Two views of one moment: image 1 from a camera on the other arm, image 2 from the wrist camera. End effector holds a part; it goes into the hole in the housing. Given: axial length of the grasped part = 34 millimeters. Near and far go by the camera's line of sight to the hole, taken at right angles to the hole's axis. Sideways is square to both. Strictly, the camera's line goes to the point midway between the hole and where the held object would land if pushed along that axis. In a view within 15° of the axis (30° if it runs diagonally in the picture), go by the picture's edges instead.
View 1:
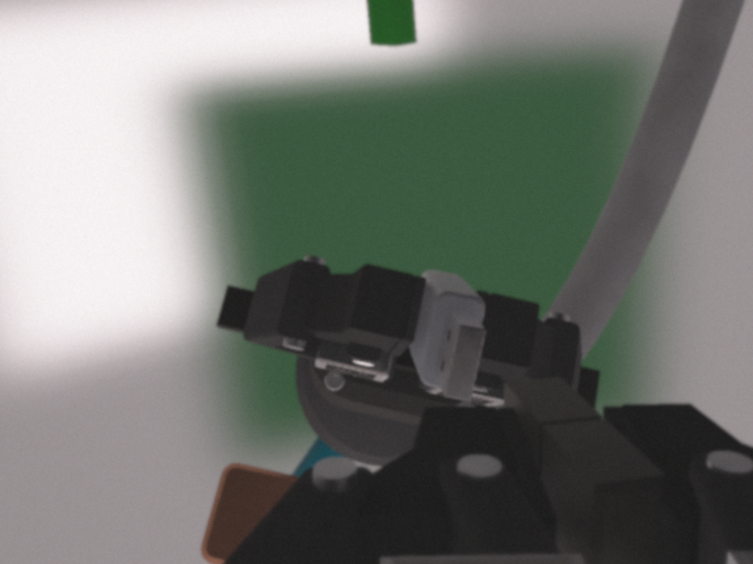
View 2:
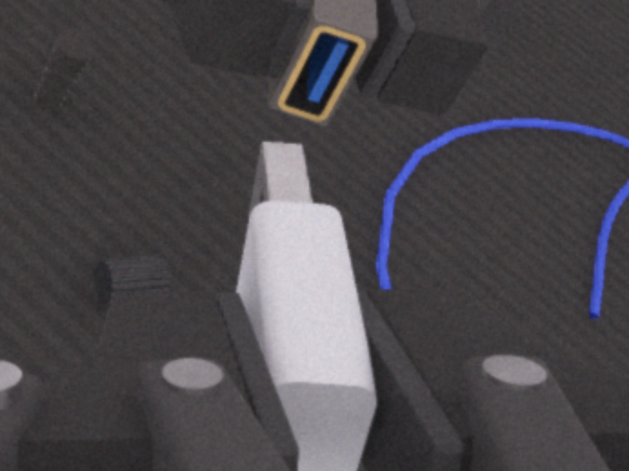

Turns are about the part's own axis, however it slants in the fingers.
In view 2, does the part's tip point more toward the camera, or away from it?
Away

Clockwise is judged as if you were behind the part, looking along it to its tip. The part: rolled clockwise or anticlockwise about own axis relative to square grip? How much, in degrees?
2° clockwise
